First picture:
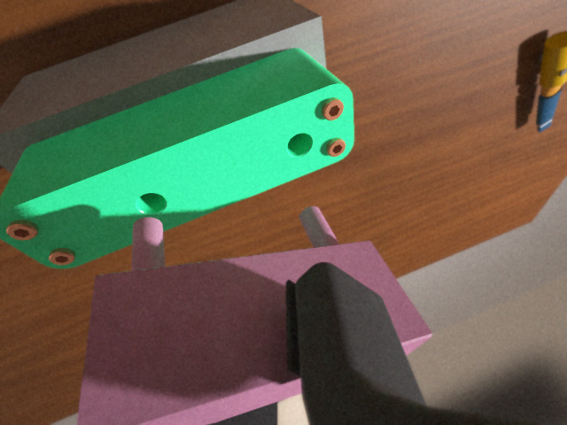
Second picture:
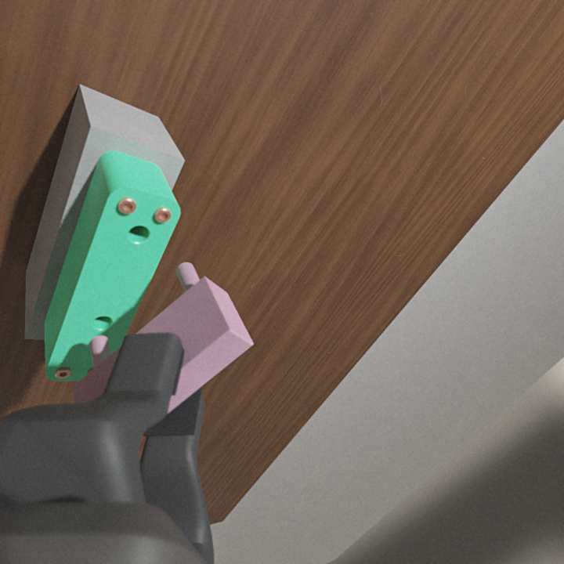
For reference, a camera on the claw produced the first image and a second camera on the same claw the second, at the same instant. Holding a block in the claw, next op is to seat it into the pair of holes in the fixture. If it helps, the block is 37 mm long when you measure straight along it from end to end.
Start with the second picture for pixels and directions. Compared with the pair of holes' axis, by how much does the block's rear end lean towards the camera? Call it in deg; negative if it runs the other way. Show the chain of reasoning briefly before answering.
Leading end at (141, 304)
10 mm back along its center line: (147, 326)
If it were straight, that would be at (146, 325)
The difference has a component of 0.5 px further from the camera
At about 2.2 px/mm, that's 0.5 / 2.2 = 0.2 mm
Its rear end leans asin(0.2 / 10) = 1° that way, so its leading end points nearer to the camera
Answer: -1
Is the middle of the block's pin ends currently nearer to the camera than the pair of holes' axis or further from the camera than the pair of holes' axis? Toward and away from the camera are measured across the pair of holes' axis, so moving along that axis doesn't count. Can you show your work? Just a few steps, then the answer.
The second picture: leading end at (141, 304), pair of holes at (119, 281)
The first picture: leading end at (236, 218), pair of holes at (226, 174)
Let g be the gap along the axis, d the offset away from the second picture's camera, and s the offset to the right in the second picture
s ≈ 4.6 mm
In the second picture it looks 8.9 mm out along the axis: 0.64 g + 0.77 d - 0.02 s = 8.9
In the first picture it looks -1.0 mm across the axis (right is positive): -0.83 d + 0.56 s = -1.0
Solving: g = 8.9 mm, d = 4.3 mm
Answer: Further
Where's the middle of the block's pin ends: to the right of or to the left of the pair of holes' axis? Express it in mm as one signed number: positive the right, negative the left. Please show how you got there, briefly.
Leading end at (141, 304), pair of holes at (119, 281)
Gap along the axis ≈ 8.9 mm
Pushed straight in, it lands at (136, 287)
Its miss has a component of 14.7 px to the right
Scale that way ≈ 3.16 px/mm
Offset = 14.7 / 3.16 = 4.7 mm
Answer: +4.7
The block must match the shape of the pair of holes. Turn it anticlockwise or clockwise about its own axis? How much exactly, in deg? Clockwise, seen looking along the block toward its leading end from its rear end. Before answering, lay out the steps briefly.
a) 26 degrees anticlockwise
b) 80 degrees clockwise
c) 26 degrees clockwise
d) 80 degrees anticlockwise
Across its leading end, its midline runs from (92, 345) to (190, 262)
Matched to the pair of holes, that would run from (119, 350) to (165, 252)
So it's rolled about 26° clockwise
Answer: a
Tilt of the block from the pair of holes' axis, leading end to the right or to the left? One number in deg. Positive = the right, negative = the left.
-1
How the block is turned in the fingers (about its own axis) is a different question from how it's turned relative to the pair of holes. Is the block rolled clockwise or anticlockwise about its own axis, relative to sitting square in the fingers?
Anticlockwise
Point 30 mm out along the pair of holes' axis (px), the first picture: (260, 277)
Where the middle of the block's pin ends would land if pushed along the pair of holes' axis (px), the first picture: (229, 194)
